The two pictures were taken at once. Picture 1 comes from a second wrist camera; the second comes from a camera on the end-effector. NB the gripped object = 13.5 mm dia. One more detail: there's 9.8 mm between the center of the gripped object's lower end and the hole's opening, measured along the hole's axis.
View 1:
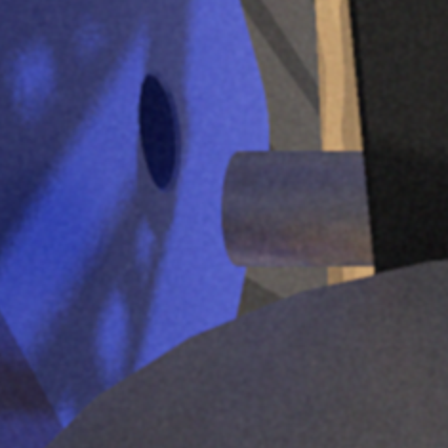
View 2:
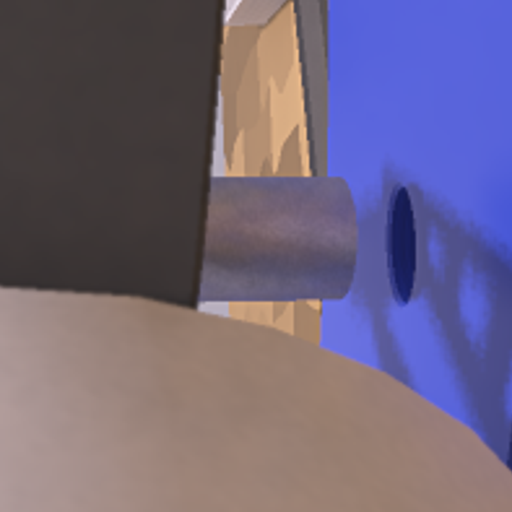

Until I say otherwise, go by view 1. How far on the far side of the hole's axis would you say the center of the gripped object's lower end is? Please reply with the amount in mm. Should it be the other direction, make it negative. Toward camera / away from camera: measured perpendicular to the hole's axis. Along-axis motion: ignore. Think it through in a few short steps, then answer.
View 1: leading end at x=239, y=208, hole at x=161, y=131
View 2: leading end at x=338, y=238, hole at x=400, y=244
Let g be the gap along the axis, d the offset away from view 1's camera, and s the offset downward in view 1
s ≈ 10.0 mm
In view 1 it looks 7.6 mm out along the axis: 0.95 g + 0.31 d - 0.01 s = 7.6
In view 2 it looks -0.9 mm across the axis (down is positive): -0.84 d - 0.54 s = -0.9
Solving: g = 9.9 mm, d = -5.4 mm
Answer: -5.4

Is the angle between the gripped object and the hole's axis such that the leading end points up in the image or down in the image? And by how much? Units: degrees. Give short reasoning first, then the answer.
Leading end at x=239, y=208
10 mm back along its center line: x=324, y=208
If it were straight, that would be at x=325, y=200
The difference has a component of 7.9 px down in the image
At about 8.54 px/mm, that's 7.9 / 8.54 = 0.9 mm
Its back end leans asin(0.9 / 10) = 5° that way, so its leading end points up in the image
Answer: Up, 5 degrees
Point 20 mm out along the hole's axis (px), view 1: x=326, y=116
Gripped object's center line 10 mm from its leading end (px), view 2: x=250, y=238
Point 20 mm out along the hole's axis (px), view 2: x=236, y=249
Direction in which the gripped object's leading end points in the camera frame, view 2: [1.00, 0.00, 0.00]
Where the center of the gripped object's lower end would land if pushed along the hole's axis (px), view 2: x=424, y=235
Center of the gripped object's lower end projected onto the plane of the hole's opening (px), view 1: x=154, y=216
